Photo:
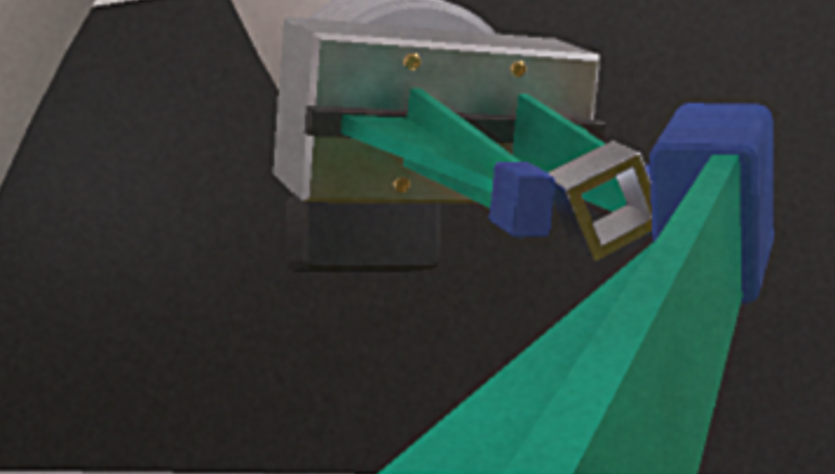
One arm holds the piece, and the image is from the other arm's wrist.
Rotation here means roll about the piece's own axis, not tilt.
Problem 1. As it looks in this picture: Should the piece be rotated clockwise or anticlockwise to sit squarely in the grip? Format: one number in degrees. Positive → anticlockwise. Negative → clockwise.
-28

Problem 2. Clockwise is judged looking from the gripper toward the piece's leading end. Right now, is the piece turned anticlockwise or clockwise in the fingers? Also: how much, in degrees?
28° clockwise

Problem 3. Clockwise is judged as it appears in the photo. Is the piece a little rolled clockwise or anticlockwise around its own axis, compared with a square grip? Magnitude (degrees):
28° anticlockwise
